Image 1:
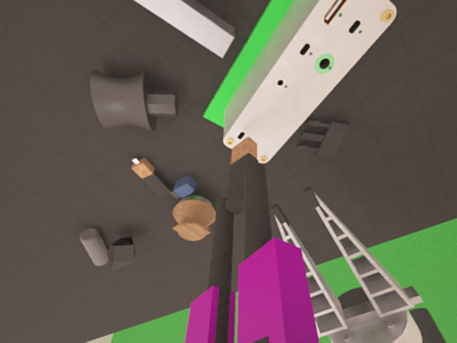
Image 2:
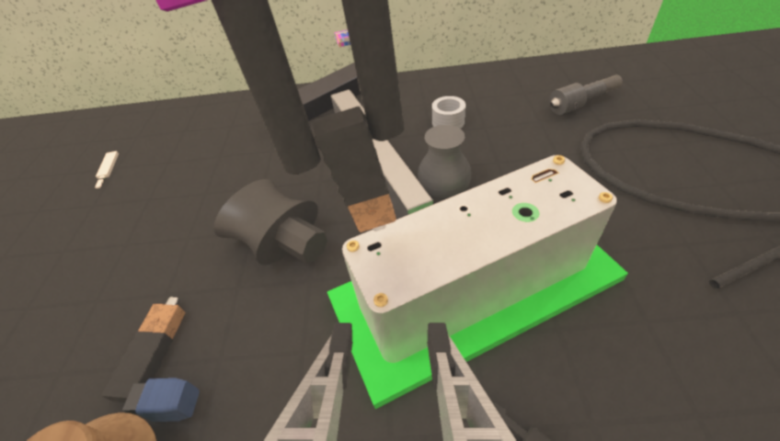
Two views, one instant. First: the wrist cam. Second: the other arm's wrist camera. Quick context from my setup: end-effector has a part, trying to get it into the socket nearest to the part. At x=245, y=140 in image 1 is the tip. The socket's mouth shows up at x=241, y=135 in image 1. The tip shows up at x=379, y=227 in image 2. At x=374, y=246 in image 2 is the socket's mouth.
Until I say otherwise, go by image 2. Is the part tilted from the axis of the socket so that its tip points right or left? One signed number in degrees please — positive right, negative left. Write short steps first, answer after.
Tip at x=379, y=227
50 mm back along its center line: x=345, y=141
If it were straight, that would be at x=363, y=135
The difference has a component of 18.1 px left
At about 2.87 px/mm, that's 18.1 / 2.87 = 6.3 mm
Its back end leans asin(6.3 / 50) = 7° that way, so its tip points right
=> 7
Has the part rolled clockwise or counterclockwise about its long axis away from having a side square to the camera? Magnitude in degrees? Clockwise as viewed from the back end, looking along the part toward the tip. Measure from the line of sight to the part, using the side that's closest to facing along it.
clockwise, 6°
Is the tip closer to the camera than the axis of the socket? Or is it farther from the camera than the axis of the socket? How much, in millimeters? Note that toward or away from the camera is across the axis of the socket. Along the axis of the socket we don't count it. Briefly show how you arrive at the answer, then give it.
Image 2: tip at x=379, y=227, socket at x=374, y=246
Image 1: tip at x=245, y=140, socket at x=241, y=135
Let g be the gap along the axis, d the offset away from image 2's camera, and s the offset to the right in image 2
s ≈ 4.0 mm
In image 2 it looks 7.7 mm out along the axis: 0.62 g + 0.78 d - 0.01 s = 7.7
In image 1 it looks 3.5 mm out along the axis: 0.53 g - 0.66 d - 0.54 s = 3.5
Solving: g = 11.6 mm, d = 0.7 mm
=> farther, 0.7 mm
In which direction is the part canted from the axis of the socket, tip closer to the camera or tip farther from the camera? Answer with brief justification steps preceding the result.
If it were straight, the part would be seen about 41° from end-on
It's seen about 40° from end-on
Its back end leans 41 - 40 = 1° closer to the camera, so its tip points farther from the camera
=> farther
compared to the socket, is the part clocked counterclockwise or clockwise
clockwise
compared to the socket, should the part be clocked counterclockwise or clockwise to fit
counterclockwise
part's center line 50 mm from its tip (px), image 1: x=242, y=193
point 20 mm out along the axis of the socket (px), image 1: x=242, y=150
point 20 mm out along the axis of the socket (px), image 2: x=368, y=218
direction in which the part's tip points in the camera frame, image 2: [0.21, 0.61, 0.76]
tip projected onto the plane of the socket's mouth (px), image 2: x=382, y=243
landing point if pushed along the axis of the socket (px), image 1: x=244, y=132
